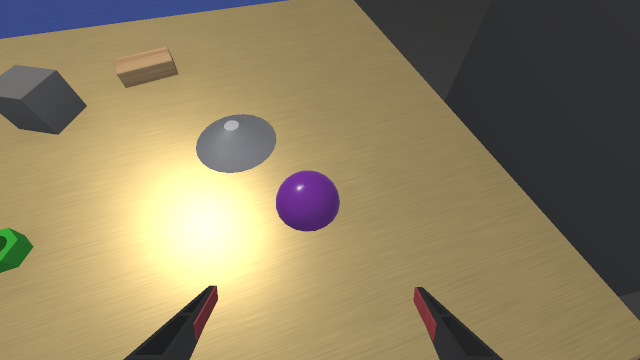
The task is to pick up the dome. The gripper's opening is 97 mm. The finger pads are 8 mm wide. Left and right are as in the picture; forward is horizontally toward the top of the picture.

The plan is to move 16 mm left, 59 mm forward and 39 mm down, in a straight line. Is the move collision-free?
Yes

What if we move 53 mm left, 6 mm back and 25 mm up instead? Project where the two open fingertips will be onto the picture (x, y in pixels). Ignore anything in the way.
(64, 292) and (305, 293)

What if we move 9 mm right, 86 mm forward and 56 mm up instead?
(238, 85) and (430, 87)

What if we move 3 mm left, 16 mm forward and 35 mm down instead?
(233, 279) and (387, 280)

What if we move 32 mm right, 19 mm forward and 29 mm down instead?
(289, 271) and (445, 272)

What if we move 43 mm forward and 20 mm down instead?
(240, 228) and (391, 230)
